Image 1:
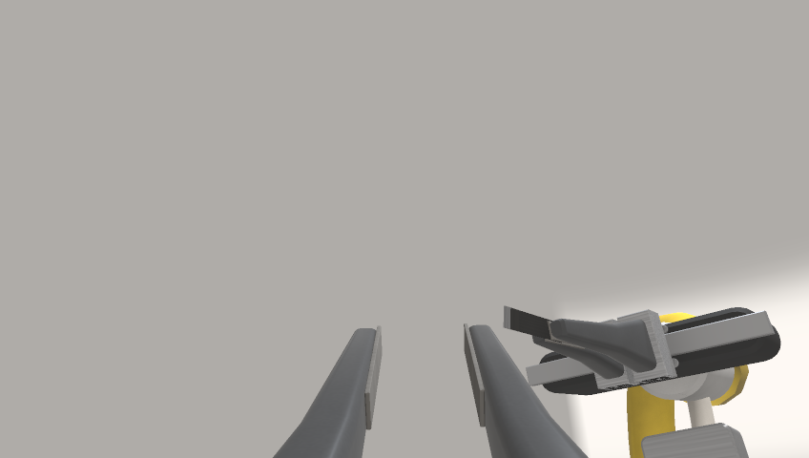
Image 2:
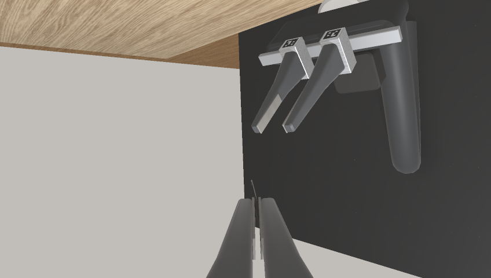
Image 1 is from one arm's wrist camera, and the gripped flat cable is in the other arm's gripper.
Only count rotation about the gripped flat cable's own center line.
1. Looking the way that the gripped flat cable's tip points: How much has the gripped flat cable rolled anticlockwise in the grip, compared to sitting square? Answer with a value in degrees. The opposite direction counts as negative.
+12
